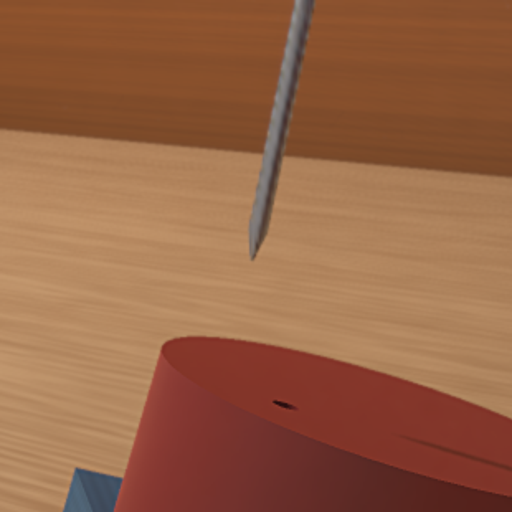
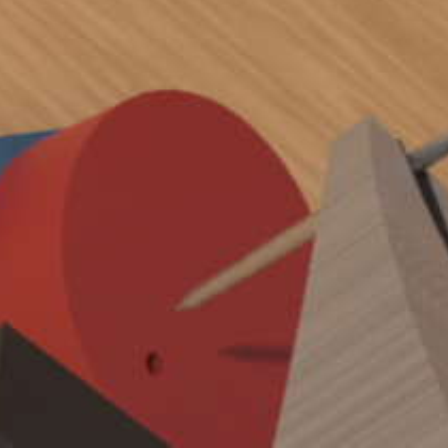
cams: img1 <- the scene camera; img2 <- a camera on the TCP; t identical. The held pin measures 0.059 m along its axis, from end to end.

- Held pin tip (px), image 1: (251, 261)
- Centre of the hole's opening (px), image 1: (285, 405)
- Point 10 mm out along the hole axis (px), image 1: (308, 330)
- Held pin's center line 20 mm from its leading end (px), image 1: (283, 106)
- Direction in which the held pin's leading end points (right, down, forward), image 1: [-0.20, 0.98, 0.03]
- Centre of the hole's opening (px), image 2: (154, 363)
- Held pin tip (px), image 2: (176, 309)
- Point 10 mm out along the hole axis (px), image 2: (198, 352)
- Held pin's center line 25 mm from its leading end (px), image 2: (288, 240)
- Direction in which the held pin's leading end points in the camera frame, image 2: [-0.58, 0.56, 0.59]
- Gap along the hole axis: 16 mm
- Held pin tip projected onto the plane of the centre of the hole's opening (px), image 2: (107, 329)
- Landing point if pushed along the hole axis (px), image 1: (216, 377)
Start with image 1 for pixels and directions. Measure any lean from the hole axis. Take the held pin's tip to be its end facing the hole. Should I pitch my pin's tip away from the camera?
Yes.
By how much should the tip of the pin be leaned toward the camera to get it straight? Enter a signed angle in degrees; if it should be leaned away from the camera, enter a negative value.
-9°
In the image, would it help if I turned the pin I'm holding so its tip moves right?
No
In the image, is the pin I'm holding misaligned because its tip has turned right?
Yes
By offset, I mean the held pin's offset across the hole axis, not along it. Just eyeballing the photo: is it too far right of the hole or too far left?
It's too far left.
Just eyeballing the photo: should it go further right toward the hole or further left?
It should go further right.
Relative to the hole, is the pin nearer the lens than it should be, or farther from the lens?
Farther
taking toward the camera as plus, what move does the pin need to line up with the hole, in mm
+5 mm
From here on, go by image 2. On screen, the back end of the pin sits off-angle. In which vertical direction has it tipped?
Up
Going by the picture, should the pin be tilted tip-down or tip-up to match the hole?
tip-up
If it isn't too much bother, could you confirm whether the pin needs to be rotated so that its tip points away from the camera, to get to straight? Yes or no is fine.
No
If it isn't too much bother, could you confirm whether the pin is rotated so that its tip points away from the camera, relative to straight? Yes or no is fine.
Yes
